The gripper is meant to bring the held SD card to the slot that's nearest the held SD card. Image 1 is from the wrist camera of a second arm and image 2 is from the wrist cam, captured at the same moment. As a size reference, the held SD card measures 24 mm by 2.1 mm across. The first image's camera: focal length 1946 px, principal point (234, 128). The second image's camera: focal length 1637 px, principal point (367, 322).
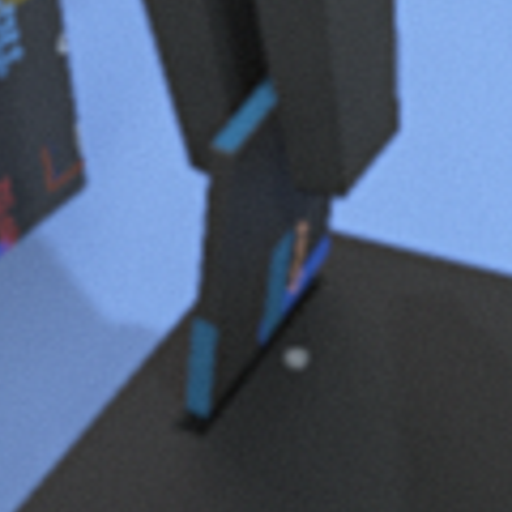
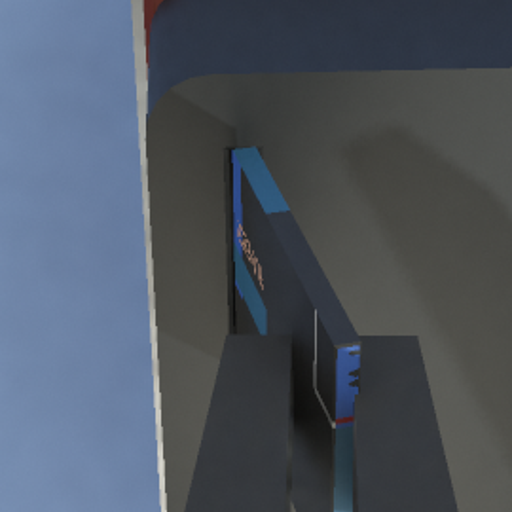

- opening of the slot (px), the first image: (253, 347)
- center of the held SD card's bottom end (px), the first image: (259, 329)
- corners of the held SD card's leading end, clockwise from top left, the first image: (306, 247), (326, 255), (206, 418), (186, 408)
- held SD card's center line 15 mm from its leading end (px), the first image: (273, 214)
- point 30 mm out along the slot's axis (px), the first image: (227, 73)
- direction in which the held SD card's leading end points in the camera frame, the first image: [-0.07, 0.74, 0.66]
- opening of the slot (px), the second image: (245, 271)
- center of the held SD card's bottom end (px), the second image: (245, 262)
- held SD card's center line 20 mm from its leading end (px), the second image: (303, 385)
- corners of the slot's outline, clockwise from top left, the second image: (228, 152), (257, 151), (261, 381), (235, 382)
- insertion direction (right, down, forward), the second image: [-0.10, -0.50, 0.86]
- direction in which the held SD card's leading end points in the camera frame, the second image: [-0.30, -0.54, 0.79]
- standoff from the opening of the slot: 1.1 mm
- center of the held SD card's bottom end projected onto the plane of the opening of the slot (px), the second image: (244, 257)
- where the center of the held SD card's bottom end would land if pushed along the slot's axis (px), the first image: (259, 337)
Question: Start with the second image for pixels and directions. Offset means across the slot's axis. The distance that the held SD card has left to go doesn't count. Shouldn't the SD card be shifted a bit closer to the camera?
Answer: No
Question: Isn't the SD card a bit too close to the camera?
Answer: Yes
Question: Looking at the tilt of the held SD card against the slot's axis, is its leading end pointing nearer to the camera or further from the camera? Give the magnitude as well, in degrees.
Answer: 4 degrees nearer
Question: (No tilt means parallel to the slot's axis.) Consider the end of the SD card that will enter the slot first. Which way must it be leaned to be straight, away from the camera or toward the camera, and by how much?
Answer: Away from the camera, 4°
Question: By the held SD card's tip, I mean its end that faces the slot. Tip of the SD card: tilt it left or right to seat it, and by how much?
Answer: Right by 12°
